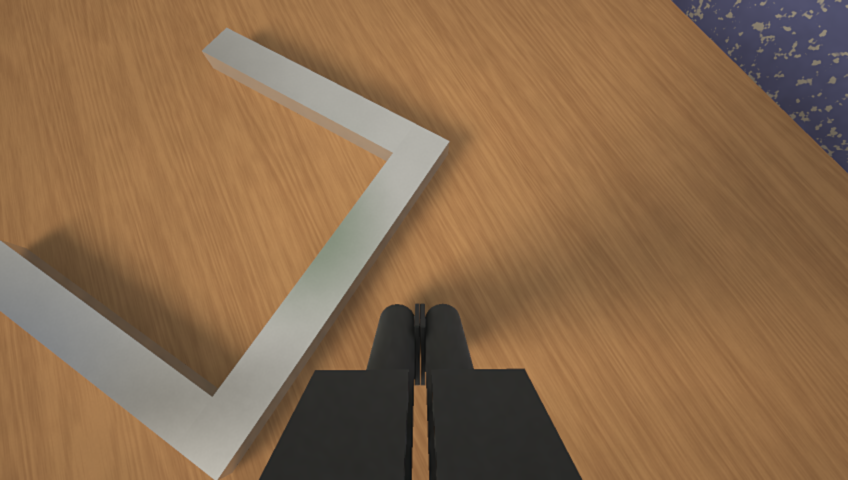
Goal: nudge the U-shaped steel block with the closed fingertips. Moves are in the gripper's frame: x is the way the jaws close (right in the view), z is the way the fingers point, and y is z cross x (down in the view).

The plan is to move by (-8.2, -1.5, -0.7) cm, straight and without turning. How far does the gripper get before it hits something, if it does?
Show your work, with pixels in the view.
Path of the gripper's tip: (420, 329) to (194, 302)
Height above the table: 0.6 cm to 1.9 cm
After 1.9 cm, a finger hits the U-shaped steel block at (331, 313).
Answer: About 1.9 cm

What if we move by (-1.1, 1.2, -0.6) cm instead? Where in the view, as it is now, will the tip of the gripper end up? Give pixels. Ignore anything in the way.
(391, 364)

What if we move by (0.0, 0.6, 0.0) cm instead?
(420, 342)
